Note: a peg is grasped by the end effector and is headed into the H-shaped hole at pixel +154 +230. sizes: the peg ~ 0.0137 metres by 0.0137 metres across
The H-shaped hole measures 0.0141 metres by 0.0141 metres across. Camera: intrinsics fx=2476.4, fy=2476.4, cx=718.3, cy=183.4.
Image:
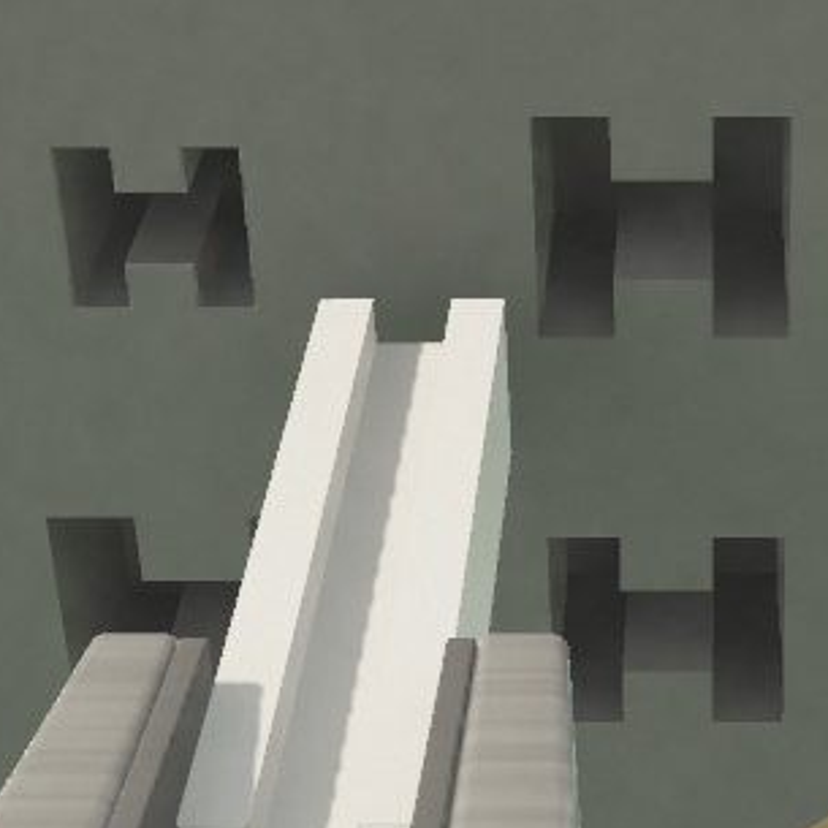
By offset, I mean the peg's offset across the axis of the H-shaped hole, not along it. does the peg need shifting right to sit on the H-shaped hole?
no
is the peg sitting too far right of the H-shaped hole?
yes
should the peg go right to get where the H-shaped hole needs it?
no
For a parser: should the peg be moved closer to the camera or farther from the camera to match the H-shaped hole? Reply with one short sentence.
It should be moved closer to the camera.
